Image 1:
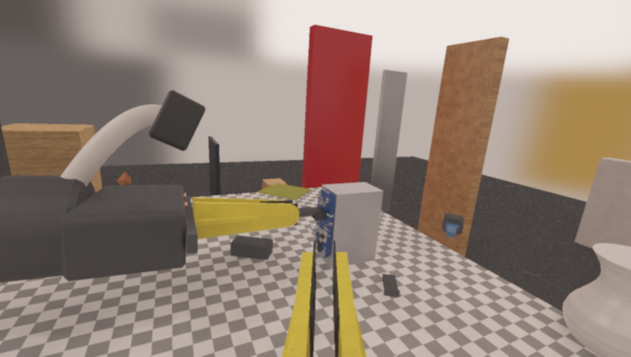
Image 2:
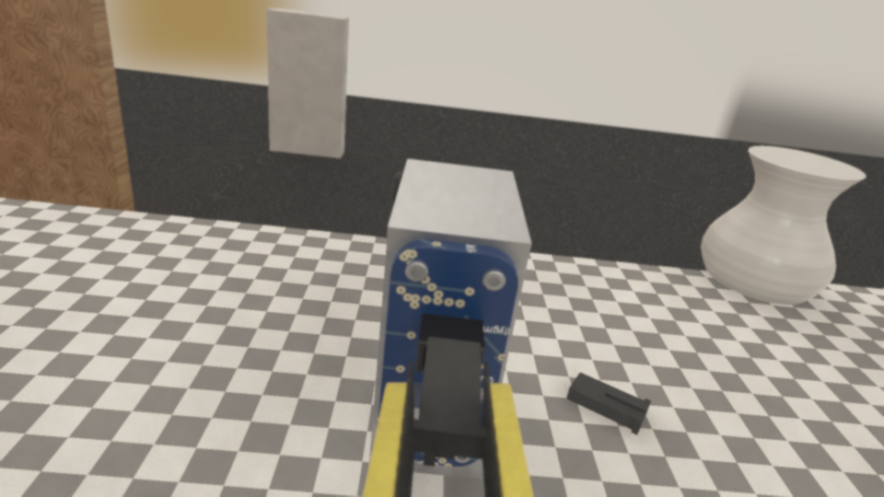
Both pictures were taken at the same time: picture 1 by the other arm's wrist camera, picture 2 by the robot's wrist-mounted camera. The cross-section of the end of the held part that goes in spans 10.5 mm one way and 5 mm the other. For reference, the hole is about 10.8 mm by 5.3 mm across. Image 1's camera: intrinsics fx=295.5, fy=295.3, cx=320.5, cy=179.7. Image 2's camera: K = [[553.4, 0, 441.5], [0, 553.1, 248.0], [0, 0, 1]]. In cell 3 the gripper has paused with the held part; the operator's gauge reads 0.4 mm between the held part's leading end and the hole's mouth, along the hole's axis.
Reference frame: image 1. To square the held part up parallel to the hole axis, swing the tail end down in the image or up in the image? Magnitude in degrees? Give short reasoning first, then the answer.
Tip at (312, 210)
10 mm back along its center line: (302, 212)
If it were straight, that would be at (302, 211)
The difference has a component of 0.7 px down in the image
At about 1.16 px/mm, that's 0.7 / 1.16 = 0.6 mm
Its tail end leans asin(0.6 / 10) = 3° that way, so its tip points up in the image
Final answer: Up, 3°

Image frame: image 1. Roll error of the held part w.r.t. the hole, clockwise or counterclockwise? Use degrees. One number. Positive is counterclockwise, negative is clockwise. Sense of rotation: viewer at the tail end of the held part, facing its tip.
0

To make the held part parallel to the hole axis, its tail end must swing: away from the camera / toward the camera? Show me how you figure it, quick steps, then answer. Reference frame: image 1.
If it were straight, the held part would be seen about 68° from end-on
It's seen about 70° from end-on
Its tail end leans 70 - 68 = 2° away from the camera, so its tip points toward the camera
Final answer: Toward

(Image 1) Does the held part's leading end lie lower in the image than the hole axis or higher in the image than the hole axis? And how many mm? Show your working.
Tip at (312, 210), hole at (312, 214)
Gap along the axis ≈ 0.4 mm
Pushed straight in, it lands at (313, 210)
Its miss has a component of 3.6 px up in the image
Scale that way ≈ 1.14 px/mm
Offset = 3.6 / 1.14 = 3.2 mm
Final answer: Higher, 3.2 mm

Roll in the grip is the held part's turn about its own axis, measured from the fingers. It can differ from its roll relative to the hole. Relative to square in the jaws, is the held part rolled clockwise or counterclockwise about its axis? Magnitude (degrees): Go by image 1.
Clockwise, 6°

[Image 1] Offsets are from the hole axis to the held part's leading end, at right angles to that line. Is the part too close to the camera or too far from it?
Too close

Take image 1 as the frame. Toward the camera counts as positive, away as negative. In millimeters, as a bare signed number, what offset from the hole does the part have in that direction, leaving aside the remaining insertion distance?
1.7
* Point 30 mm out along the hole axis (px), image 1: (280, 217)
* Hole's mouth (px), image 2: (449, 361)
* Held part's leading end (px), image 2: (453, 348)
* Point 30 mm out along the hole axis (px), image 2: (445, 482)
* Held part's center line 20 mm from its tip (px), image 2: (448, 426)
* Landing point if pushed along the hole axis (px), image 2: (453, 347)
